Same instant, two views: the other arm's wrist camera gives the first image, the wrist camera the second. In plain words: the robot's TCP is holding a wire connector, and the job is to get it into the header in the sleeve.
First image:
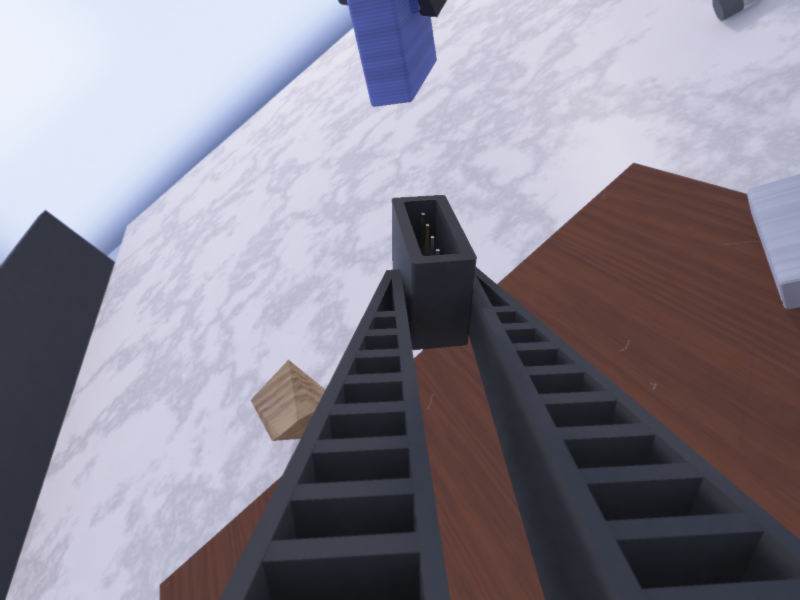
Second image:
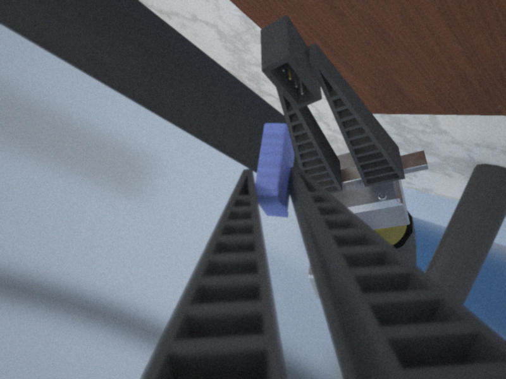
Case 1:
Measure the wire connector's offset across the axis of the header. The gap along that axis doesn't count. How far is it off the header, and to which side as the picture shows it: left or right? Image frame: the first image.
5.9 mm to the left

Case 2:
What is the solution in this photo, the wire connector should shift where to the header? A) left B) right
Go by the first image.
B

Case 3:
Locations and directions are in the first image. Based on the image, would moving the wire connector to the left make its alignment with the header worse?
Yes

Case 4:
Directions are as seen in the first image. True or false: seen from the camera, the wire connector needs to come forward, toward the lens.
True

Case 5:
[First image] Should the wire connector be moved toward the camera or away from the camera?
toward the camera

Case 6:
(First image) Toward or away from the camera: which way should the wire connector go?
Toward the camera

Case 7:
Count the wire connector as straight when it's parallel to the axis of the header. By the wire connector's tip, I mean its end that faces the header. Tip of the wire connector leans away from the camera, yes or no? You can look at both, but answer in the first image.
Yes

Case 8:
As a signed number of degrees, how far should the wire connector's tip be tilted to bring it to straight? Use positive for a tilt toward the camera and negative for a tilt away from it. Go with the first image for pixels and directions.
+2°

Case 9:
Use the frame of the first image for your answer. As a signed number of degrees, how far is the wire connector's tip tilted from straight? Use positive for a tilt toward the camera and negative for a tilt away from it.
-2°

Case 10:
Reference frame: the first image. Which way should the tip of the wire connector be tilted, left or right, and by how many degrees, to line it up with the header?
Left, 11 degrees

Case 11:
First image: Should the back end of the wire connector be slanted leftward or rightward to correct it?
It should be slanted rightward.

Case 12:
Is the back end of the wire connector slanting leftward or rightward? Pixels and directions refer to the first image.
It slants leftward.
